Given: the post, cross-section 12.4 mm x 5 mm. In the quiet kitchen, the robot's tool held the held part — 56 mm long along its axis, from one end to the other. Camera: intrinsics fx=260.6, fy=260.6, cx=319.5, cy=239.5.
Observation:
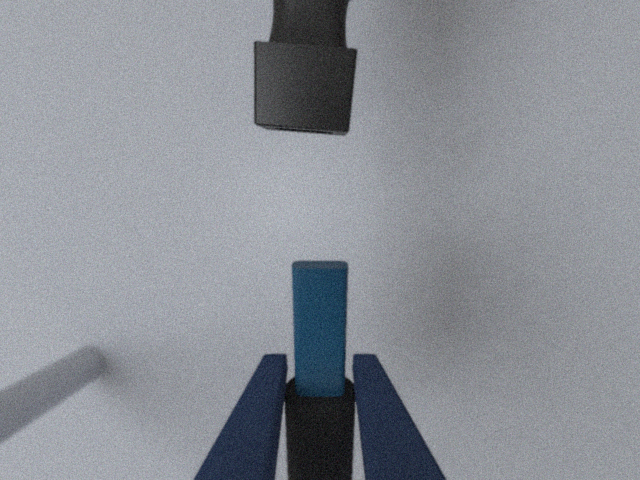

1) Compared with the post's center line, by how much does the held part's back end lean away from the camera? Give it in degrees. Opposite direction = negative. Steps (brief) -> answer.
If it were straight, the held part would be seen about 98° from end-on
It's seen about 94° from end-on
Its back end leans 98 - 94 = 4° towards the camera, so its leading end points away from the camera
Answer: -4

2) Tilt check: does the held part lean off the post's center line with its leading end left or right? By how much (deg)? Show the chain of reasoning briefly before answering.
Leading end at [304, 130]
20 mm back along its center line: [309, 25]
If it were straight, that would be at [302, 28]
The difference has a component of 7.0 px right
At about 4.83 px/mm, that's 7.0 / 4.83 = 1.4 mm
Its back end leans asin(1.4 / 20) = 4° that way, so its leading end points left
Answer: left, 4 degrees

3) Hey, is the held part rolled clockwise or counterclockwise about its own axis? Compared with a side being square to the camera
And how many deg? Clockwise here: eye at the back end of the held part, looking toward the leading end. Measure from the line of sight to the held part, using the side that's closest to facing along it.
clockwise, 6 degrees

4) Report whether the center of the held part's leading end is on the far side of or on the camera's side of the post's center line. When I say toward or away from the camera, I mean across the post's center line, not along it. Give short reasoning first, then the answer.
Leading end at [304, 130], post at [320, 264]
Gap along the axis ≈ 28.8 mm
Pushed straight on, it lands at [305, 251]
Its miss has a component of 13.0 px away from the camera
Scale that way ≈ 1.32 px/mm
Offset = 13.0 / 1.32 = 9.8 mm
Answer: far side

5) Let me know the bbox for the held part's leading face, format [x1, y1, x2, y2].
[252, 124, 349, 136]

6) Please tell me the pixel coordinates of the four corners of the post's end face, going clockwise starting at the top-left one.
[292, 260], [347, 260], [349, 268], [290, 268]

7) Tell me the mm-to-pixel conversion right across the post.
4.5

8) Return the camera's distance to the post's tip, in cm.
5.8 cm

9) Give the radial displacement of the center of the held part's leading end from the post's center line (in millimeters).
10.4 mm
